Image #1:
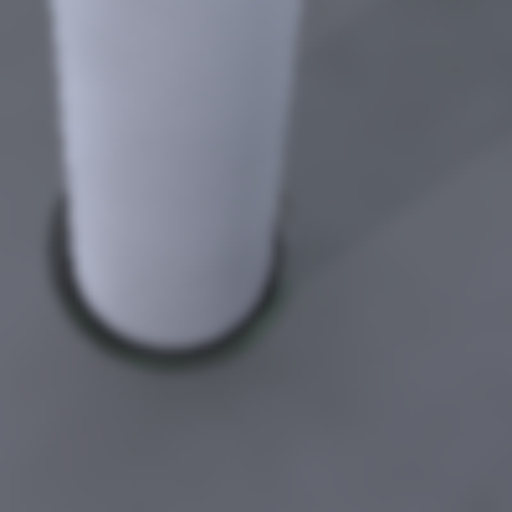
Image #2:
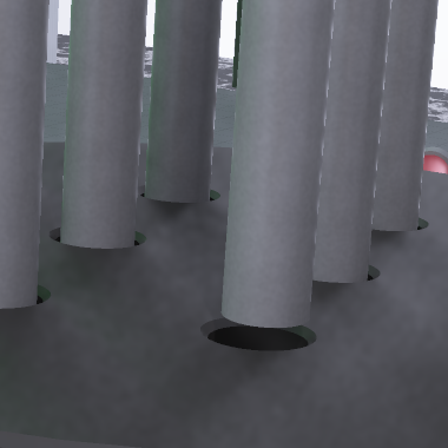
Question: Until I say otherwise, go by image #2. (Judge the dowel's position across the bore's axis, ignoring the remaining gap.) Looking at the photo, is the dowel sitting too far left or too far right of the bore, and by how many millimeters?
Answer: Too far right, 0.8 mm

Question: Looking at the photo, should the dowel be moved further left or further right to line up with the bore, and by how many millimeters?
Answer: Further left, 0.8 mm

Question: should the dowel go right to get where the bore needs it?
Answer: no
